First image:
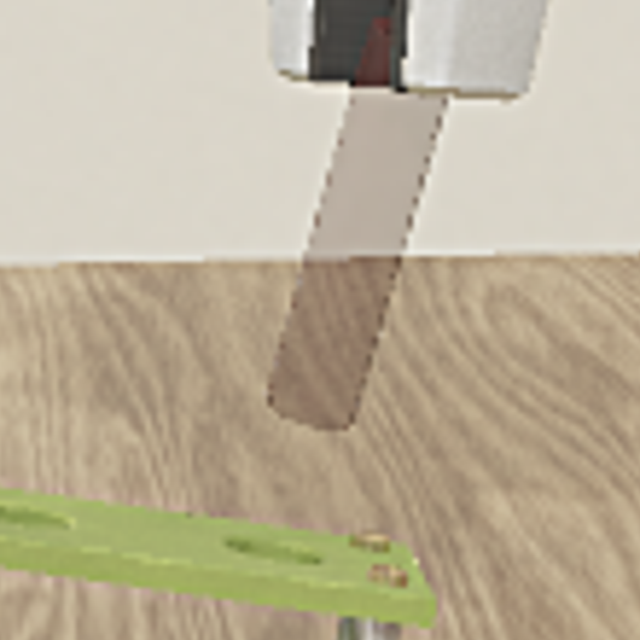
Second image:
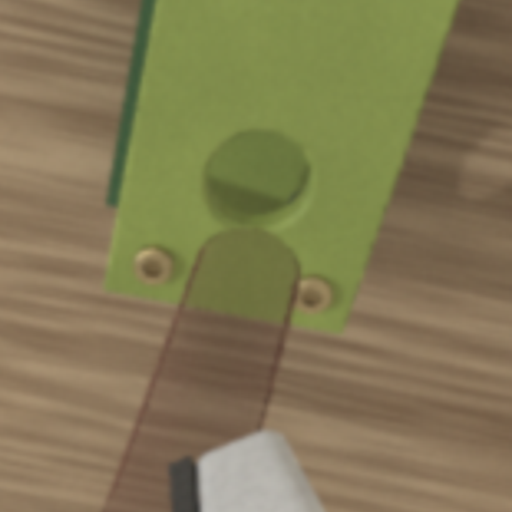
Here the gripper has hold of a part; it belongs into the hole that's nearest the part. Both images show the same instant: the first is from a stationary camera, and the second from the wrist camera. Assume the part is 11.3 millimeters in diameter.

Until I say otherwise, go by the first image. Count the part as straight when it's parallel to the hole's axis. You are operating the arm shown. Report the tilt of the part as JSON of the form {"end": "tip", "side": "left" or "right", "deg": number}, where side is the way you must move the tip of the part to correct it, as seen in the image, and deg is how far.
{"end": "tip", "side": "right", "deg": 7}
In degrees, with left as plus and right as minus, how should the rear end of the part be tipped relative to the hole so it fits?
+7°
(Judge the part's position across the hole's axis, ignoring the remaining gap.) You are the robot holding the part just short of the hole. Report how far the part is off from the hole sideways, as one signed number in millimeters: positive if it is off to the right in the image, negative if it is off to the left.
+1.4 mm
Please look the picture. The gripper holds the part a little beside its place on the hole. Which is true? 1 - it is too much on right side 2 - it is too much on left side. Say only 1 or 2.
1
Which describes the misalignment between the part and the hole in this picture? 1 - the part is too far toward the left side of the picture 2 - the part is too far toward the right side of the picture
2
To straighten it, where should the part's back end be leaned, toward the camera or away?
It should be leaned away from the camera.
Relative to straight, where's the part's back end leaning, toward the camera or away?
It's leaning toward the camera.
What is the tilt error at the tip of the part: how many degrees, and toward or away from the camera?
8° away from the camera
